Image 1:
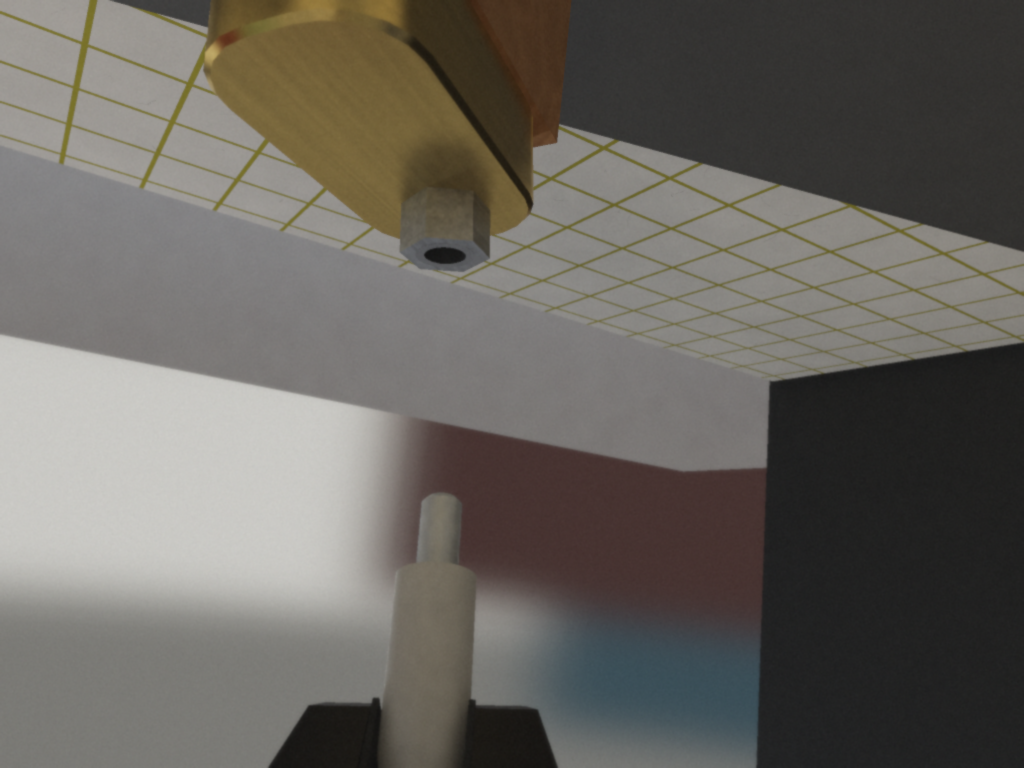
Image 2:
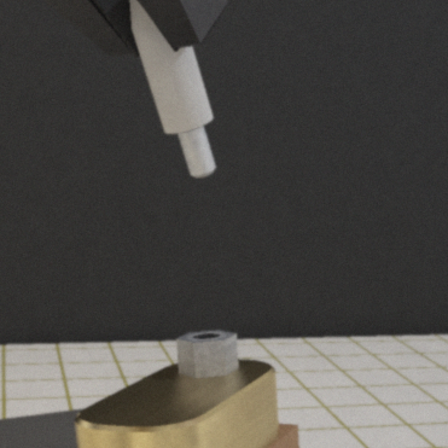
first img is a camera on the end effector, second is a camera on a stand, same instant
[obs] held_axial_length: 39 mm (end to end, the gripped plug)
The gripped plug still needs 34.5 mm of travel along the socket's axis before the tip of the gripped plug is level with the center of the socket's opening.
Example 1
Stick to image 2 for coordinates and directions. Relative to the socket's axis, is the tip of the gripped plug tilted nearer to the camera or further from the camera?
further

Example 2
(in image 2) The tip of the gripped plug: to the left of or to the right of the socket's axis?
right

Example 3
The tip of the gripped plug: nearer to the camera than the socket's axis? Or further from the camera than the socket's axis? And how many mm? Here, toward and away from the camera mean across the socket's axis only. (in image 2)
2.0 mm further

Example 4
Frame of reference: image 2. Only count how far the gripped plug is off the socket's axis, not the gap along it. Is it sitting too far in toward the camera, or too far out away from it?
Too far out away from it
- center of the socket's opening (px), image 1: [445, 255]
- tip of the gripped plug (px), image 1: [442, 498]
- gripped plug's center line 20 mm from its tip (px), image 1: [431, 647]
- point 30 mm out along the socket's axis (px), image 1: [440, 462]
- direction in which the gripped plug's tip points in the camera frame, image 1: [0.02, -0.83, 0.56]
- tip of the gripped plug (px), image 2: [204, 174]
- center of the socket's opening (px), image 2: [206, 336]
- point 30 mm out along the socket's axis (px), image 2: [196, 196]
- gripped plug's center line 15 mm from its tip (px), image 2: [183, 105]
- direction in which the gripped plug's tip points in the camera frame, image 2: [0.26, 0.86, 0.43]
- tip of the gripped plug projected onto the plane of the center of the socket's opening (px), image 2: [215, 333]
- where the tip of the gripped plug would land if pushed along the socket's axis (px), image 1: [447, 263]
